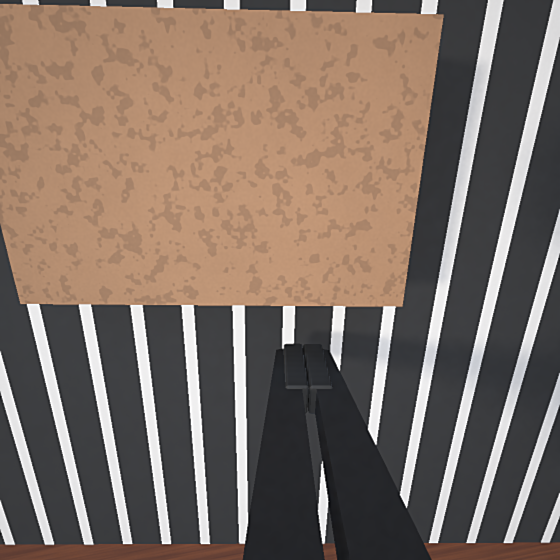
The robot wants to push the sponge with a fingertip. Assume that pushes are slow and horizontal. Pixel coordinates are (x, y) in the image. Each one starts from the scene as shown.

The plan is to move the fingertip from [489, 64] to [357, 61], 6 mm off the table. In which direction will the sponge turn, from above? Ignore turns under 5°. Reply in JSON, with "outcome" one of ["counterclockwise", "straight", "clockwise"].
{"outcome": "counterclockwise"}

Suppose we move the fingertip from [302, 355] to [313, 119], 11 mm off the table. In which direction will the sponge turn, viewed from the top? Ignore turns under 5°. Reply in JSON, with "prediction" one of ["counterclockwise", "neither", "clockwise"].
{"prediction": "counterclockwise"}

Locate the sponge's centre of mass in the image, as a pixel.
[216, 173]
